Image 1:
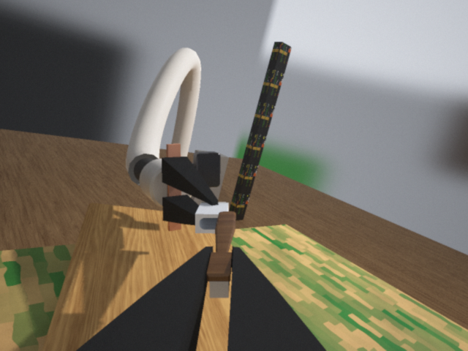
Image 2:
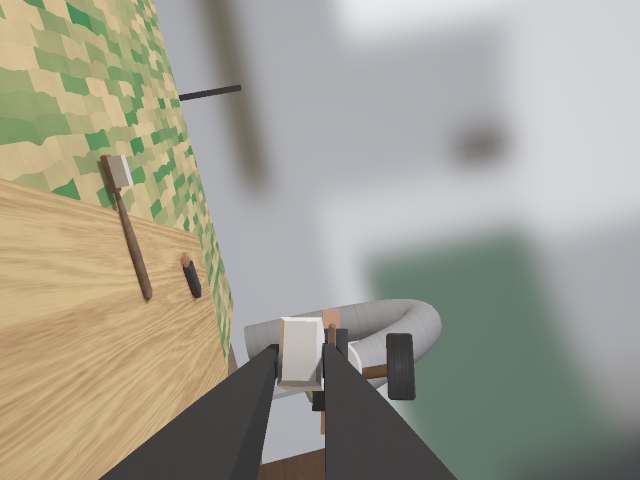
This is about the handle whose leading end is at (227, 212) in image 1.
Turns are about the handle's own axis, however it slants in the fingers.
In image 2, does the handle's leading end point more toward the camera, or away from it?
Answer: toward
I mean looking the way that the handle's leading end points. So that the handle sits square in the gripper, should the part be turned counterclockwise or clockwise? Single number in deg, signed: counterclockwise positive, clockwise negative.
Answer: -1
